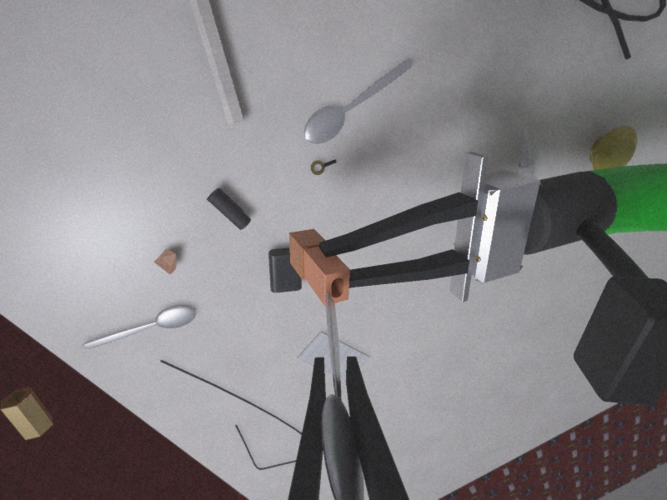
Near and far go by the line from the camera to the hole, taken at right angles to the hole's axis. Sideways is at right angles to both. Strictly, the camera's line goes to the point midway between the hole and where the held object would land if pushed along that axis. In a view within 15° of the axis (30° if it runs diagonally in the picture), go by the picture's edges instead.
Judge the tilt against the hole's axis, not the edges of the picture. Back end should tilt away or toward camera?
away

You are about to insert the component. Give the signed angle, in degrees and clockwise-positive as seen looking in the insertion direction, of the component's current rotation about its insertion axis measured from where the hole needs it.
-29°

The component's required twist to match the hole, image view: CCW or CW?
CW

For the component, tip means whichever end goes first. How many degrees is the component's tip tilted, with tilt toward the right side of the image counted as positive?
17°

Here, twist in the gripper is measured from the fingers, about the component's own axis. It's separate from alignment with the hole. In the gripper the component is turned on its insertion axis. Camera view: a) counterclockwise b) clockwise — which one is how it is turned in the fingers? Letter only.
a

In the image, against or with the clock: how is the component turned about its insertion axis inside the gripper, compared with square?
against the clock

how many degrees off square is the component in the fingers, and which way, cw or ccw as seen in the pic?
29° ccw

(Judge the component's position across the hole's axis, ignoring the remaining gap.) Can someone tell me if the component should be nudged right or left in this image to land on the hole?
It should be nudged right.

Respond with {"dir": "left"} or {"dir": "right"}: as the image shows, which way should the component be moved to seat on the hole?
{"dir": "right"}

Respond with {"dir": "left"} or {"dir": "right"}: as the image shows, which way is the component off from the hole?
{"dir": "left"}
